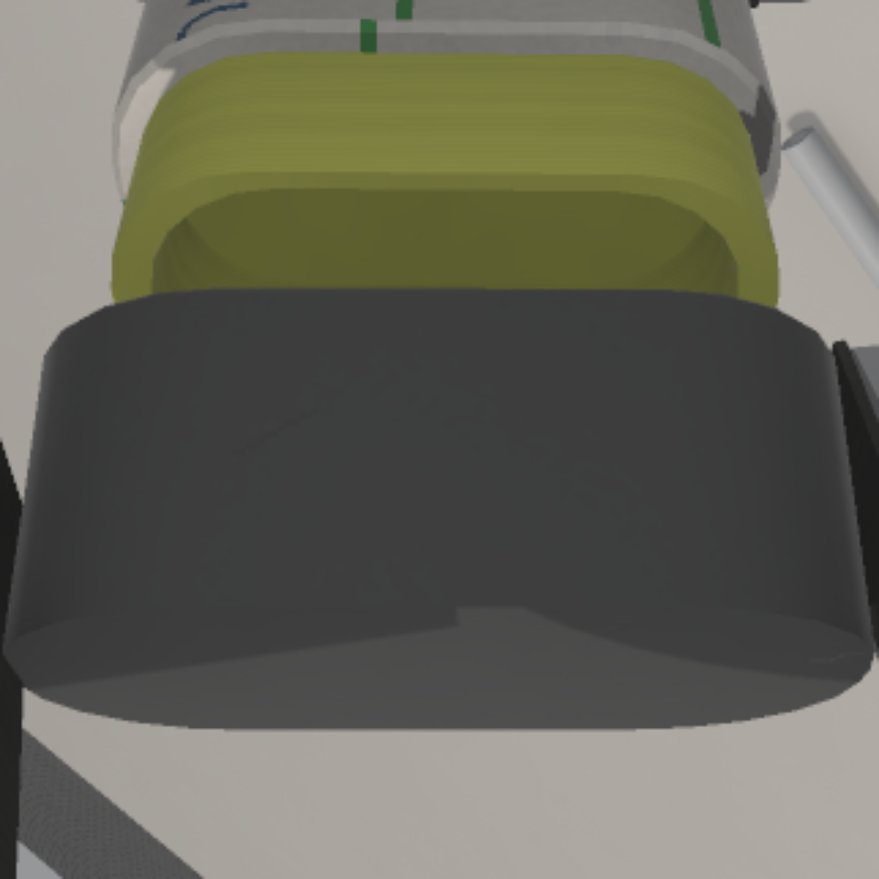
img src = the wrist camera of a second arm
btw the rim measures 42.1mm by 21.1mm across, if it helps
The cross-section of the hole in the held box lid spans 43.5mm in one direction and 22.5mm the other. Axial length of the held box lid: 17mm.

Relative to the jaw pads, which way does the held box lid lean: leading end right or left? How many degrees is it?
Right, 8 degrees
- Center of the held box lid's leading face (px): (440, 385)

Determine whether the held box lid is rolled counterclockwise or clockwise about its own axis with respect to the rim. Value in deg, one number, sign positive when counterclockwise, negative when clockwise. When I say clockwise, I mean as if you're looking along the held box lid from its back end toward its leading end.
0

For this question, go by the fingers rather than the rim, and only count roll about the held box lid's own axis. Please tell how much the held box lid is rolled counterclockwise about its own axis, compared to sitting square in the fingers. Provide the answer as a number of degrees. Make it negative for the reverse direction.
+2
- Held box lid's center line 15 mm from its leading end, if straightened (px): (438, 591)
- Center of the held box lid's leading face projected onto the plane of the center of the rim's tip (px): (441, 302)
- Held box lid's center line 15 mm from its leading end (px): (440, 634)
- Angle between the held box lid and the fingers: 14 degrees
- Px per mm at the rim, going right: 15.7
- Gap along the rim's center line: 7.3 mm

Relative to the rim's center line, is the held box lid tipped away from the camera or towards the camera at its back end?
Away
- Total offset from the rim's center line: 0.3 mm
